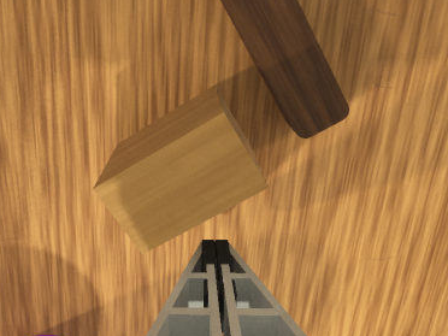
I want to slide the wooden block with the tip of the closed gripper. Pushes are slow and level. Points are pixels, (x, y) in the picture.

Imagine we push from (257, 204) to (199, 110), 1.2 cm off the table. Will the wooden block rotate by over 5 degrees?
Yes.
